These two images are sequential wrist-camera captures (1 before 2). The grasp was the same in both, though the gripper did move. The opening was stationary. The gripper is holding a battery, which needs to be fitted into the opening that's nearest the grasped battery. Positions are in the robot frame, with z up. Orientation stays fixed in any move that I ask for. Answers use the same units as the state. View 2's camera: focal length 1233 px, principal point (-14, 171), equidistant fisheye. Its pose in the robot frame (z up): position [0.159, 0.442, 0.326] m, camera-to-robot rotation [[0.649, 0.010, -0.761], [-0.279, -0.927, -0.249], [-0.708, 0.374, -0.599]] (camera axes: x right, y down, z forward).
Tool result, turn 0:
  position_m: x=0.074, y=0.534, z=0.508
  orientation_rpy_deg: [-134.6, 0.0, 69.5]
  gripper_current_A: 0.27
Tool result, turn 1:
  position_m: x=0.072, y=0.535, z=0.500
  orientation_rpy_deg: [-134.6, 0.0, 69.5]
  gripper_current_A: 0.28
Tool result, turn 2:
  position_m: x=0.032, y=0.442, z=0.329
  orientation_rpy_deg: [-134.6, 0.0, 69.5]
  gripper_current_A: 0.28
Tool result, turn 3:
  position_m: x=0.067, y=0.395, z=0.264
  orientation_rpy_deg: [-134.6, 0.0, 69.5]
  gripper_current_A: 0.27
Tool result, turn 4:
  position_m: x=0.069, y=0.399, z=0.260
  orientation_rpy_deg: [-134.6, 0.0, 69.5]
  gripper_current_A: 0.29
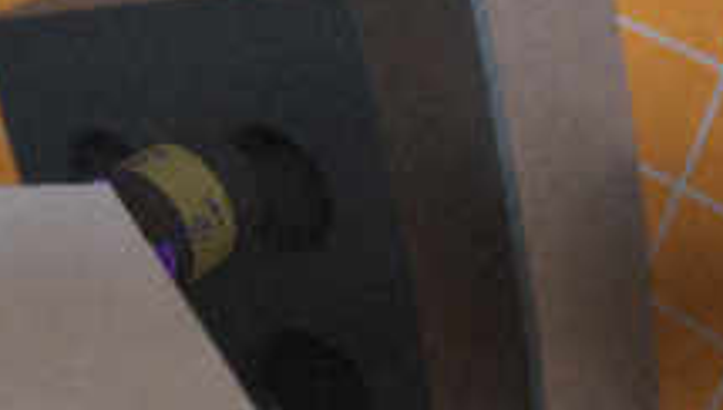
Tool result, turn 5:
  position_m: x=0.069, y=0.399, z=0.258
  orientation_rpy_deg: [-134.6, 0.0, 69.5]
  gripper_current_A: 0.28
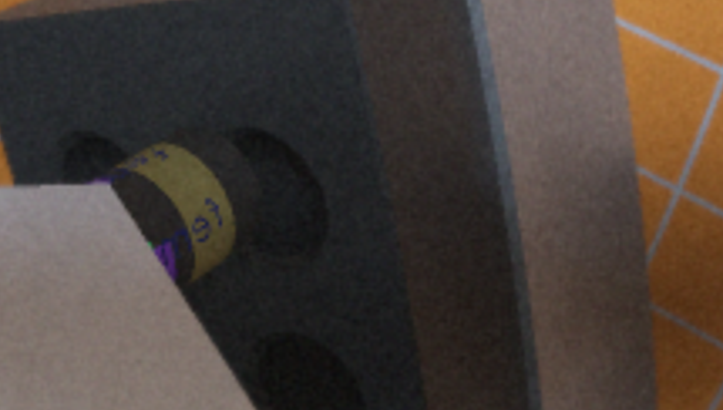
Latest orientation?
[-134.6, 0.0, 69.5]

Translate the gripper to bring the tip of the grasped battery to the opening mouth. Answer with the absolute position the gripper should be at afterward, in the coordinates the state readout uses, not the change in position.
x=0.071, y=0.395, z=0.254
